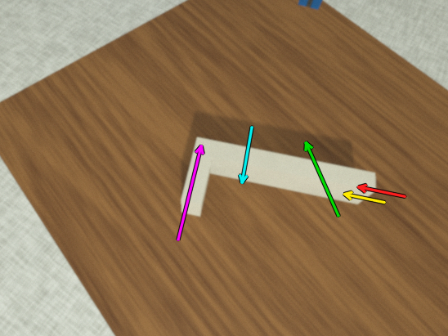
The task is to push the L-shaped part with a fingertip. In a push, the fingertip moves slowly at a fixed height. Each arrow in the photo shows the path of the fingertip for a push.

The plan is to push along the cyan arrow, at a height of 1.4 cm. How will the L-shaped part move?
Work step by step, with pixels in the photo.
The push goes from (251, 127) to (242, 182).
In the photo, it goes mostly down.
The center of mass is at (260, 174).
The push's line passes left of the center of mass.
Pushing down, left of the center of mass, turns it counterclockwise.
Answer: It slides, and turns counterclockwise by about 20° (seen from above).
